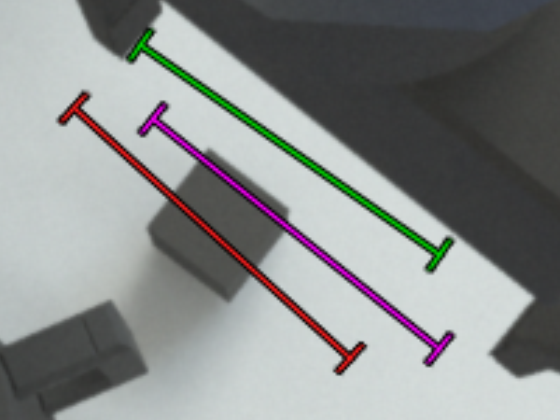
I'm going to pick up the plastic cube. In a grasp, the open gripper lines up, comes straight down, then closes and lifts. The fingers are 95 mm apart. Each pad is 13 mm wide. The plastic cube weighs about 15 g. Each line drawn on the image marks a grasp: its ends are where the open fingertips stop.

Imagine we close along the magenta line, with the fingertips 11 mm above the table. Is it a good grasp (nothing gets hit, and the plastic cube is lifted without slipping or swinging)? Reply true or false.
true
